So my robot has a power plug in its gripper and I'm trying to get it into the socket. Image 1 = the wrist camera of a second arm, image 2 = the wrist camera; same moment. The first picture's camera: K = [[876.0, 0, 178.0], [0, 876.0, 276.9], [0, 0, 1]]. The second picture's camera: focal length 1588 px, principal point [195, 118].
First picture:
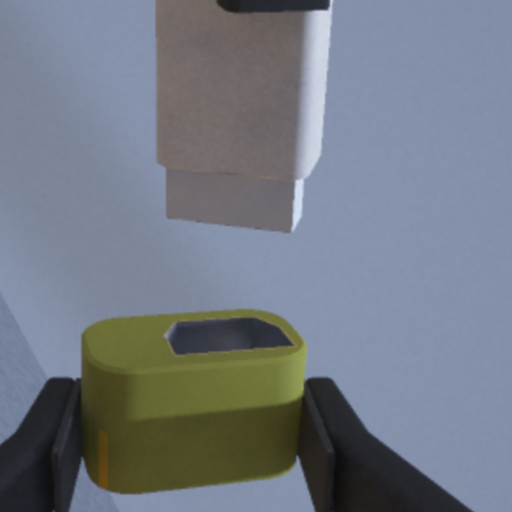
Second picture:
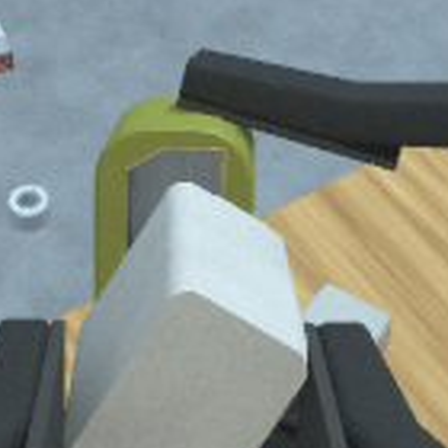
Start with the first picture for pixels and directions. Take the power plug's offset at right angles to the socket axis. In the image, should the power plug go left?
Yes

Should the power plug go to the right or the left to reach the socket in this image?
The left

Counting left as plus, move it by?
1.0 mm

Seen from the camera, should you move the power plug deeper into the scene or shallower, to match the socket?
Deeper

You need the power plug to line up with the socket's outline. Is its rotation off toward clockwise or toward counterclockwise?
It's off toward clockwise.

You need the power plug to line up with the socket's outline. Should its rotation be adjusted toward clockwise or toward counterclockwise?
It should be adjusted toward counterclockwise.

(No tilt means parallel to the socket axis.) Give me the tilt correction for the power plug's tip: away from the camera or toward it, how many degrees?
Toward the camera, 3.9°

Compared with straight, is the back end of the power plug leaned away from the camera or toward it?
Toward the camera
